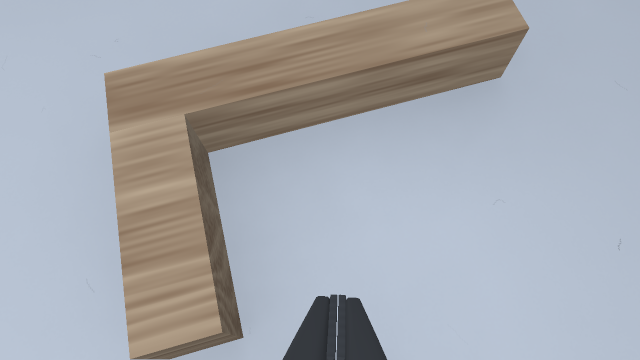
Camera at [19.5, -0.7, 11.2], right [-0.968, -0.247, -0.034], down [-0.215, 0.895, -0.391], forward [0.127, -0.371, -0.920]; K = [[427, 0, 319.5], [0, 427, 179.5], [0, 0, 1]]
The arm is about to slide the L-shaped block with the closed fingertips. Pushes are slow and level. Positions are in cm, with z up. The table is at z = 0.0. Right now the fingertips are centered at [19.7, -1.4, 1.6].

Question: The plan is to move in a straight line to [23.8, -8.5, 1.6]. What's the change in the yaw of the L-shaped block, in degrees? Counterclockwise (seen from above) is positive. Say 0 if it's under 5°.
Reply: 0

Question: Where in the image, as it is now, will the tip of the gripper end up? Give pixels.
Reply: [254, 35]
